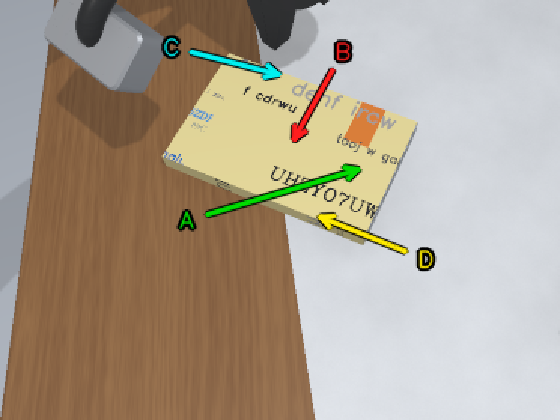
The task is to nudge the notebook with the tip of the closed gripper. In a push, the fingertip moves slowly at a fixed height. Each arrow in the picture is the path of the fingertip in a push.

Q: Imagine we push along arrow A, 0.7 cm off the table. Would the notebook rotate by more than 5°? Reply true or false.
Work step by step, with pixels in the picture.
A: The push goes from [207, 214] to [357, 169].
In the picture, it goes mostly right.
The center of mass is at [292, 143].
The push's line passes below the center of mass.
Pushing right, below the center of mass, turns it counterclockwise.
Answer: true
